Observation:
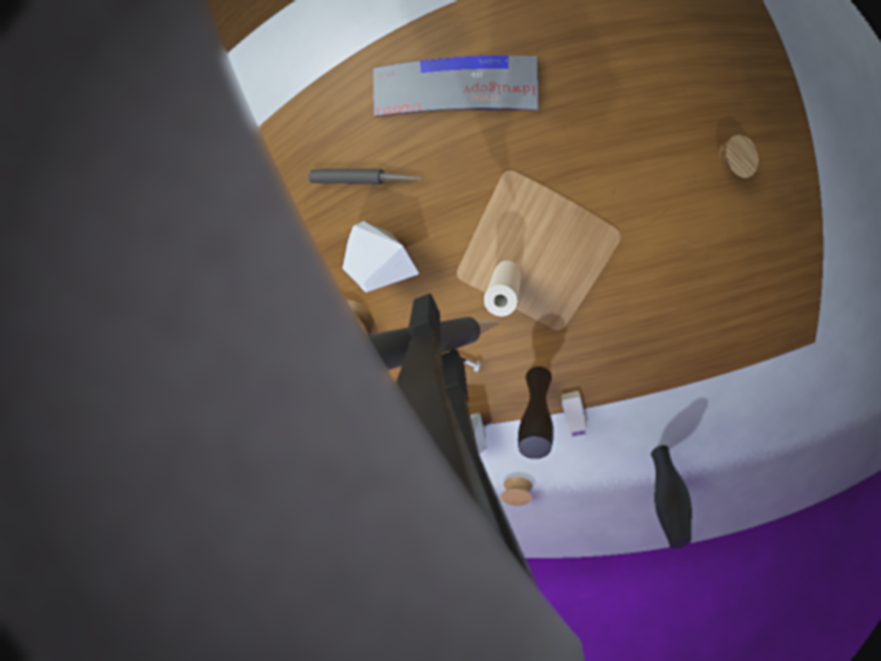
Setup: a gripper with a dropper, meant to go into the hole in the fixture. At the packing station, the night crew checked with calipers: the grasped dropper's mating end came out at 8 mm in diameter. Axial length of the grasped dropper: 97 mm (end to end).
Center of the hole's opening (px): (500, 301)
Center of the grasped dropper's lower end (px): (498, 322)
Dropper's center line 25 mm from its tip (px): (476, 328)
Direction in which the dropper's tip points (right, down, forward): [0.56, -0.13, 0.82]
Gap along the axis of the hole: 25 mm
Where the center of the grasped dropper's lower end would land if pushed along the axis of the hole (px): (503, 304)
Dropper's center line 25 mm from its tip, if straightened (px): (492, 346)
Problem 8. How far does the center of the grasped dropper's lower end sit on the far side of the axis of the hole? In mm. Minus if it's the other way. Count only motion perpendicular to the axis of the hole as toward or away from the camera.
1
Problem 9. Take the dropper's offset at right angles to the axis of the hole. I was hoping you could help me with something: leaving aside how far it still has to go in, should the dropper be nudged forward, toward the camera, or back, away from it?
forward
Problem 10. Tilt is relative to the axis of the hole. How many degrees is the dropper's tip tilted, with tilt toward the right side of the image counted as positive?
22.0°
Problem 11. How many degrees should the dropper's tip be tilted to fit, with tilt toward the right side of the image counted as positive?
-22.0°
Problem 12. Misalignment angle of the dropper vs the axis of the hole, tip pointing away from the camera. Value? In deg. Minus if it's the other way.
13.9
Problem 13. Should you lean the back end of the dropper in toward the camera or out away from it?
away
